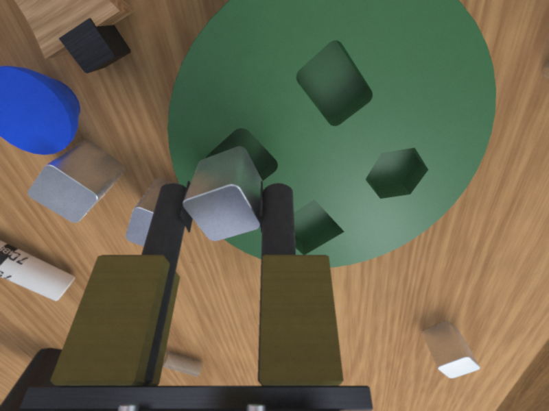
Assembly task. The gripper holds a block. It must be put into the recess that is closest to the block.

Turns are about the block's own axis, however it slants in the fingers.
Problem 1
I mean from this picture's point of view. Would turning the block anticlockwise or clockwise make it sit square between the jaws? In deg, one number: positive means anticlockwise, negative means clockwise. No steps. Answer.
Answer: -22
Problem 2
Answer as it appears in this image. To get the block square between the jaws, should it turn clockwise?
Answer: yes
